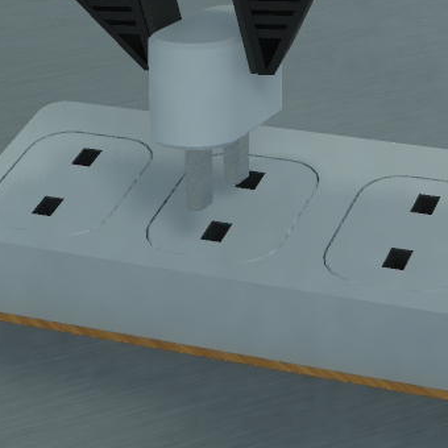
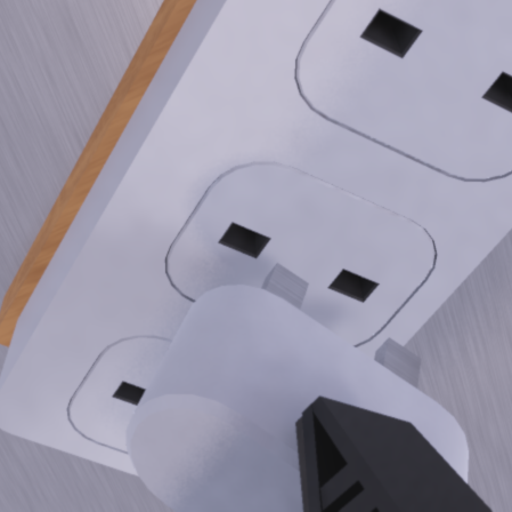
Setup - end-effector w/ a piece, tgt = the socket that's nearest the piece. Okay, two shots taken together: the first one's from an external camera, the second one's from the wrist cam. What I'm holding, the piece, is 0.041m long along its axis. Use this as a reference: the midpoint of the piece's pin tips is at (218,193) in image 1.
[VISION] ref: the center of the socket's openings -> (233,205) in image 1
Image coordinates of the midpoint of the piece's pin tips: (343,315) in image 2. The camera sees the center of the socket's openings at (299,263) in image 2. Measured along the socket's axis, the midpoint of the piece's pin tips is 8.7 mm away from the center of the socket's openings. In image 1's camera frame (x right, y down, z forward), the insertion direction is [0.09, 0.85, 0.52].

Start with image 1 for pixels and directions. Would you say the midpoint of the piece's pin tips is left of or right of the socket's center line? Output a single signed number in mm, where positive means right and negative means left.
-3.2
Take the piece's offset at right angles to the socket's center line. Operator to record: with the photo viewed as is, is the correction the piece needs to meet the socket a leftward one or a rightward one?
Rightward
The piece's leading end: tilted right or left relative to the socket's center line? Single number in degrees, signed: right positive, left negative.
-7
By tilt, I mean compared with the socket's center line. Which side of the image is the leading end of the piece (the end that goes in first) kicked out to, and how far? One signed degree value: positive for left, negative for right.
7°
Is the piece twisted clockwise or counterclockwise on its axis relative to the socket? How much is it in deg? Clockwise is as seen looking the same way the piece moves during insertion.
0°
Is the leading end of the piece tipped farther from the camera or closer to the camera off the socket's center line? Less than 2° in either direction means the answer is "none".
closer
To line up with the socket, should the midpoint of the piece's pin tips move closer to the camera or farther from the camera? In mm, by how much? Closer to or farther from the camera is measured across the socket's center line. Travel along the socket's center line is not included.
farther, 6.9 mm
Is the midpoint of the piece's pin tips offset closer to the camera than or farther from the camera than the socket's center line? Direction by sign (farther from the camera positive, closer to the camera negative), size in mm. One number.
-6.9
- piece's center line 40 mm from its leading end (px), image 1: (216,28)
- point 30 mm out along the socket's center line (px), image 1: (220,100)
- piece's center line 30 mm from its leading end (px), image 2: (304,455)
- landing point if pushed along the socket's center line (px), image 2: (337,278)
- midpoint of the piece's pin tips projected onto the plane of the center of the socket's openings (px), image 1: (222,223)
